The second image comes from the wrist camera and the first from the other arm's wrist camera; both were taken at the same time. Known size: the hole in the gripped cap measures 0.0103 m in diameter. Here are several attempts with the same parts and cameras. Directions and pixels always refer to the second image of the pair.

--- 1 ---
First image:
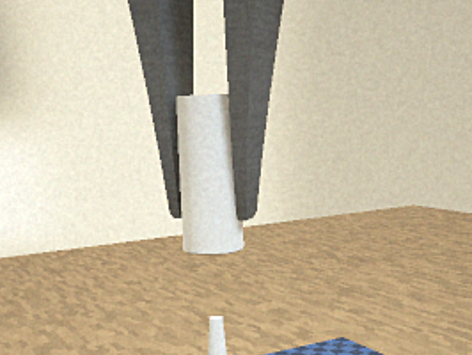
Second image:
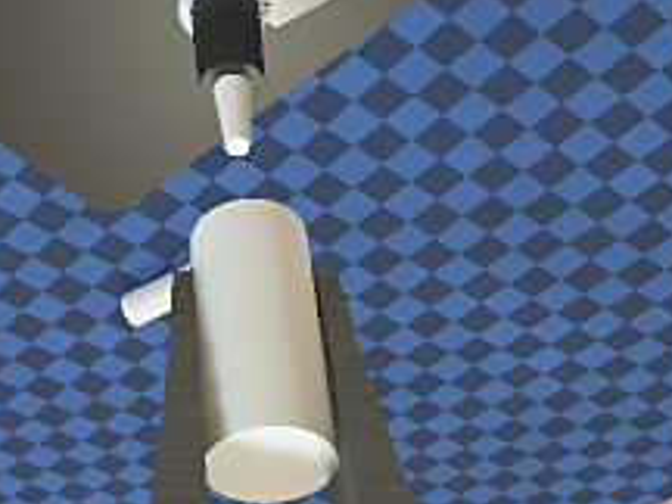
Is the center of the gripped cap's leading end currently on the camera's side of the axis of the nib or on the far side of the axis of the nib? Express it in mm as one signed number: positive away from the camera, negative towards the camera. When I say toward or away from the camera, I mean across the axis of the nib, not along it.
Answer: 0.2
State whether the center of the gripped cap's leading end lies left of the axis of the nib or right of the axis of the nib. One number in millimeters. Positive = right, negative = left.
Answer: 0.2

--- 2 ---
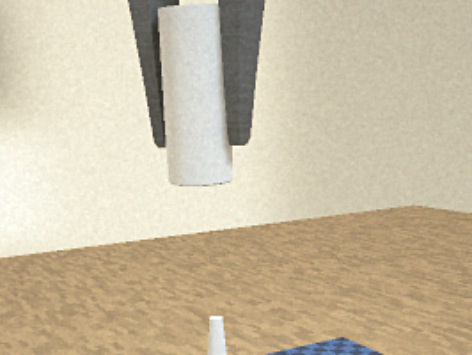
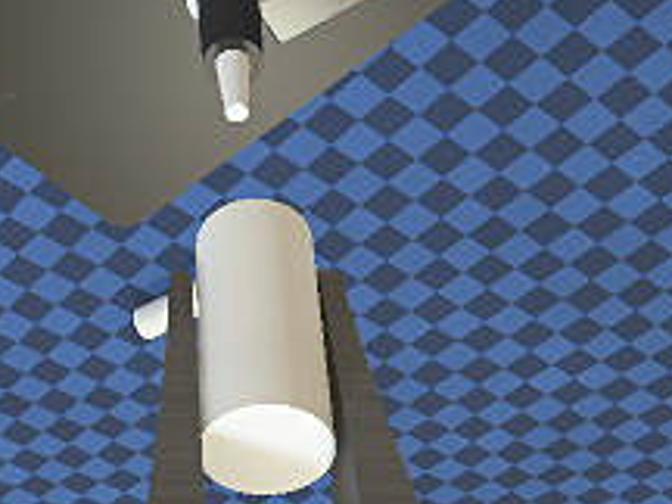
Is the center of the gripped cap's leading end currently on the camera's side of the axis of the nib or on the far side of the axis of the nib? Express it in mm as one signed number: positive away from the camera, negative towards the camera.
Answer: -4.8
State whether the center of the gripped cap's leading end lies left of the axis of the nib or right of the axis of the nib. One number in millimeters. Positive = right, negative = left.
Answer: 0.9

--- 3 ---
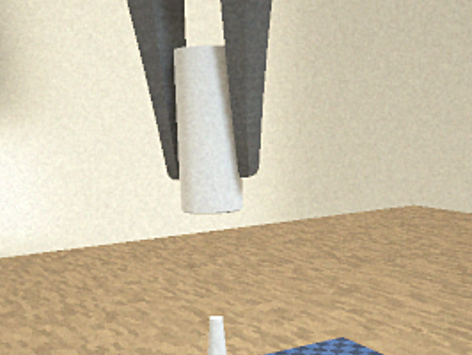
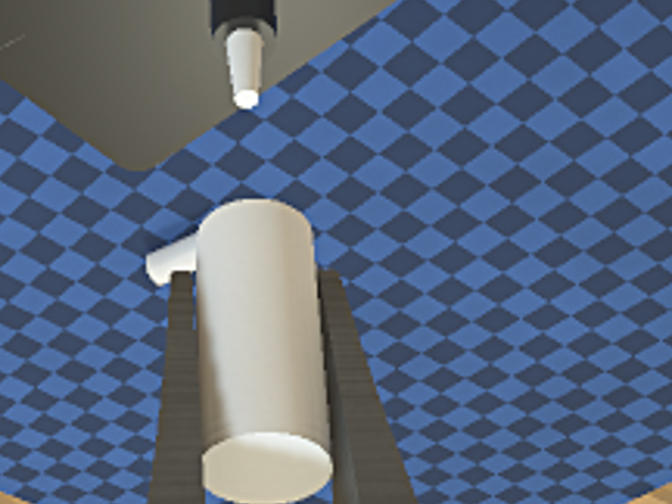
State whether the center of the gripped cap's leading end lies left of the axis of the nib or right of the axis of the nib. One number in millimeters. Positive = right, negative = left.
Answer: 0.2
